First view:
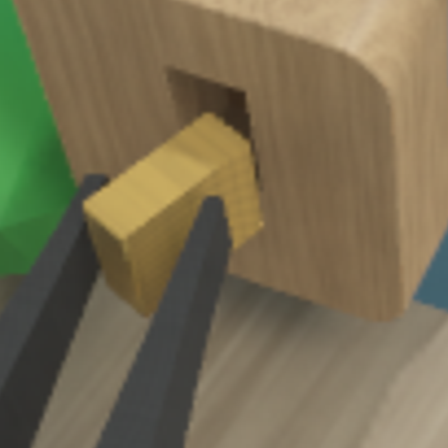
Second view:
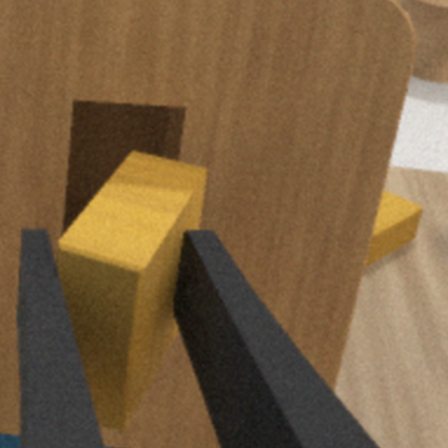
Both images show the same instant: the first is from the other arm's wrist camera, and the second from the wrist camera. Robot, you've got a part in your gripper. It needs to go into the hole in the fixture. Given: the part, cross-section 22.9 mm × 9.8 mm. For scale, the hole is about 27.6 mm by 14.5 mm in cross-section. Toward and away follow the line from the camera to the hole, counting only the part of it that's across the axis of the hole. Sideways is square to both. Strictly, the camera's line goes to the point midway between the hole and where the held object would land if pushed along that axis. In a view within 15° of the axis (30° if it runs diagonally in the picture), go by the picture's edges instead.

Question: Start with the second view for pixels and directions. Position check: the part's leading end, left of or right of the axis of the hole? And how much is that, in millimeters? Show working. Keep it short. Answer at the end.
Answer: Leading end at [160, 233], hole at [119, 194]
Gap along the axis ≈ 3.8 mm
Pushed straight in, it lands at [158, 218]
Its miss has a component of 36.6 px right
Scale that way ≈ 7.48 px/mm
Offset = 36.6 / 7.48 = 4.9 mm
Final answer: 4.9 mm right
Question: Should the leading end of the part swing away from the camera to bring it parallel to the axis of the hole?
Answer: No
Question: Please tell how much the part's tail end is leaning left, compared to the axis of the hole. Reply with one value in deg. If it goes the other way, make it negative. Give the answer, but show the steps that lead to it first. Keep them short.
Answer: Leading end at [160, 233]
20 mm back along its center line: [111, 310]
If it were straight, that would be at [173, 326]
The difference has a component of 60.0 px left
At about 8.77 px/mm, that's 60.0 / 8.77 = 6.8 mm
Its tail end leans asin(6.8 / 20) = 20° that way, so its leading end points right
Final answer: 20
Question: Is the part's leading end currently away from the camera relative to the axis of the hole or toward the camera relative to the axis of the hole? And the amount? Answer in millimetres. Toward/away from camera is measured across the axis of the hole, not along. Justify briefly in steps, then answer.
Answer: The second view: leading end at [160, 233], hole at [119, 194]
The first view: leading end at [238, 169], hole at [215, 131]
Let g be the gap along the axis, d the offset away from the second view's camera, and s the offset to the right in the second view
s ≈ 4.9 mm
In the second view it looks 5.5 mm out along the axis: 0.5 g + 0.86 d - 0.03 s = 5.5
In the first view it looks 3.5 mm out along the axis: 0.86 g + 0.42 d - 0.31 s = 3.5
Solving: g = 3.7 mm, d = 4.4 mm
Final answer: 4.4 mm away
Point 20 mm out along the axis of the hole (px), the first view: [159, 219]
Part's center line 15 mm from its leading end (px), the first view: [170, 221]
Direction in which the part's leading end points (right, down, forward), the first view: [0.65, -0.61, 0.45]
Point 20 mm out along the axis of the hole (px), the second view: [125, 278]
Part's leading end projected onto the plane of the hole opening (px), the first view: [248, 153]
